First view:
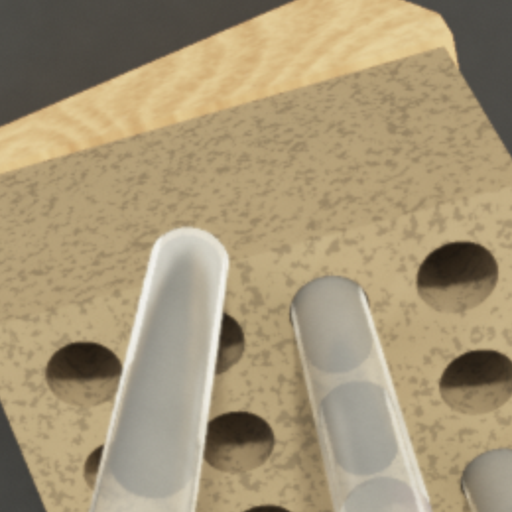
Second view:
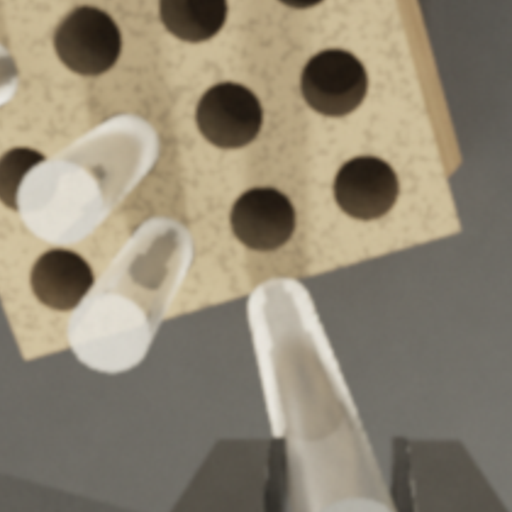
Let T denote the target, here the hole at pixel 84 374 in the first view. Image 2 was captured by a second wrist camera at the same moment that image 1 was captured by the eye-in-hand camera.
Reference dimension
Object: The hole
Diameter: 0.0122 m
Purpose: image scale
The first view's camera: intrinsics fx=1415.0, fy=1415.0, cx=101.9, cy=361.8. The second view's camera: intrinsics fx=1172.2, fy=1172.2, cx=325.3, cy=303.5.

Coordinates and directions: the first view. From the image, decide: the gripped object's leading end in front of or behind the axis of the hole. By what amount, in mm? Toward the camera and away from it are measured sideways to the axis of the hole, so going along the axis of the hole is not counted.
in front, 21 mm
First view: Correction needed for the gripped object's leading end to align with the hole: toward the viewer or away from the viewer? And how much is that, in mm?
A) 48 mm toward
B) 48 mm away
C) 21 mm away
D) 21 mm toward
C
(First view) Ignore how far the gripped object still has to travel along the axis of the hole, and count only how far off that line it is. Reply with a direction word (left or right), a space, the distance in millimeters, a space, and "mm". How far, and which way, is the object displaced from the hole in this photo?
right 16 mm
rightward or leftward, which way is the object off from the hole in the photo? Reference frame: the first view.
rightward
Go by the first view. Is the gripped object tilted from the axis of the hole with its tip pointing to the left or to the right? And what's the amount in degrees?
right, 8 degrees
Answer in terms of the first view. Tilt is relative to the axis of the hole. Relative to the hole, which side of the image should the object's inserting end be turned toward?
Left
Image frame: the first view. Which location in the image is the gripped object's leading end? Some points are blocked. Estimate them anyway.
(189, 259)
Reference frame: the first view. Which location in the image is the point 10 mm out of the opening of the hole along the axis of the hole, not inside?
(83, 410)
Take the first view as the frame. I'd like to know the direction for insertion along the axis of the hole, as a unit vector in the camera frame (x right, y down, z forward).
[0.01, -0.53, 0.85]
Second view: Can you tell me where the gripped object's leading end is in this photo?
(279, 307)
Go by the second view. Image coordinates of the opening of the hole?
(366, 188)
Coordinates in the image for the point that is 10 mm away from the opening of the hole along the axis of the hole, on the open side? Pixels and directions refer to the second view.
(367, 198)
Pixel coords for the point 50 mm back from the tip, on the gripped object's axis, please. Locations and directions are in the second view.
(309, 405)
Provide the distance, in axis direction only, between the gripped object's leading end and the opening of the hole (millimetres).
3 mm
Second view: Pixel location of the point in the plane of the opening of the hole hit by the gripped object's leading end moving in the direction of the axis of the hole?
(280, 303)
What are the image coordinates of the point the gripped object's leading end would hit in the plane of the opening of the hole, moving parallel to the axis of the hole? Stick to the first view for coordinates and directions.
(188, 251)
